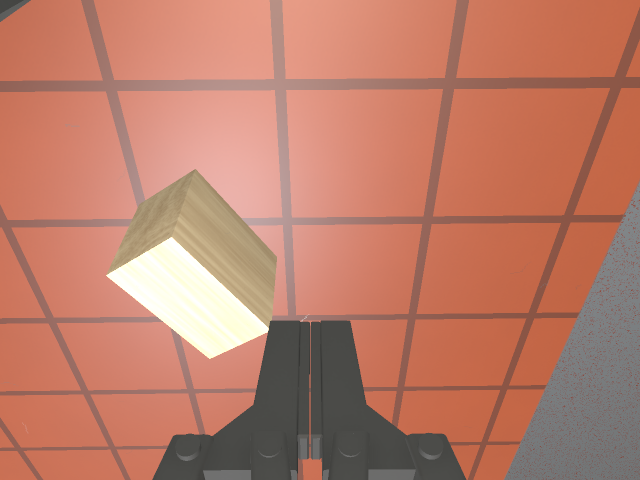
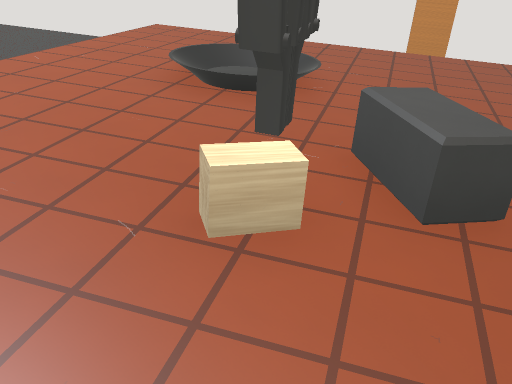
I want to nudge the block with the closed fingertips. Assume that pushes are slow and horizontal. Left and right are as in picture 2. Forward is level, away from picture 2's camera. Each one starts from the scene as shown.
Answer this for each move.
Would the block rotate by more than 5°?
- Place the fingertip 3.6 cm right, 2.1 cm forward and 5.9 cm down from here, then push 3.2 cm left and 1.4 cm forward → Yes.
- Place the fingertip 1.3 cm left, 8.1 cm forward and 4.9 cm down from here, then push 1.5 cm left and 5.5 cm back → Yes.
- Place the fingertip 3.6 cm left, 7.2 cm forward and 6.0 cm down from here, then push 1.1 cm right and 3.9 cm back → Yes.
